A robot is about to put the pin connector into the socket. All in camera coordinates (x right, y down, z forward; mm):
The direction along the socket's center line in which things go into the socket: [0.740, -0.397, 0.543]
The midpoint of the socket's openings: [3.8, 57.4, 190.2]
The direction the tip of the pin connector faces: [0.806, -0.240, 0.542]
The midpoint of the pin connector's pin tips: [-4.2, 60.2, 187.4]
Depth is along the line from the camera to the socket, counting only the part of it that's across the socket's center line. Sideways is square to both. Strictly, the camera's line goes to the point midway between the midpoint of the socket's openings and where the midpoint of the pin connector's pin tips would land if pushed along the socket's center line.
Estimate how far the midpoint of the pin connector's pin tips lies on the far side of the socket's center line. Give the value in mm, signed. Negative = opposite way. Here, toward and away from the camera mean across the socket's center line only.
+1.6
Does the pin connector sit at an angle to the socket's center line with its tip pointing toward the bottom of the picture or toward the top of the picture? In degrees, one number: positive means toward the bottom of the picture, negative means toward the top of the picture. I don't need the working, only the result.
+9
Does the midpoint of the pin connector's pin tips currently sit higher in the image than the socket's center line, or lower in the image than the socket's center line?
Higher
